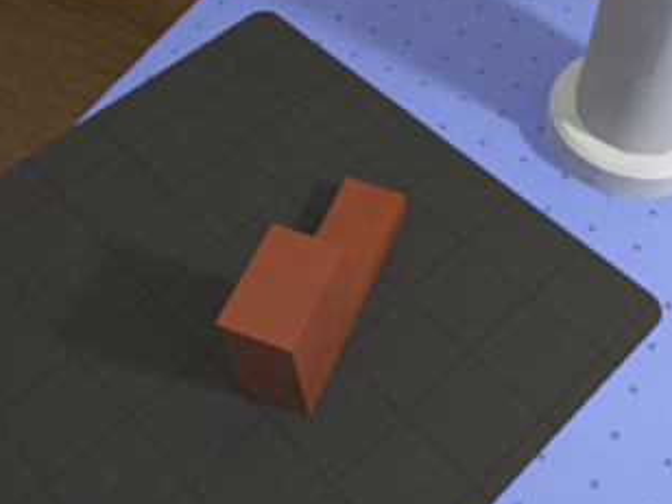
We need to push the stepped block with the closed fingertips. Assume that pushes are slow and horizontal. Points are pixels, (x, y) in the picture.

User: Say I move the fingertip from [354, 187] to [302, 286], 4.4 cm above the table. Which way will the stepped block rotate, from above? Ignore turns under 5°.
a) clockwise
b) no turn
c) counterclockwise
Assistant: b
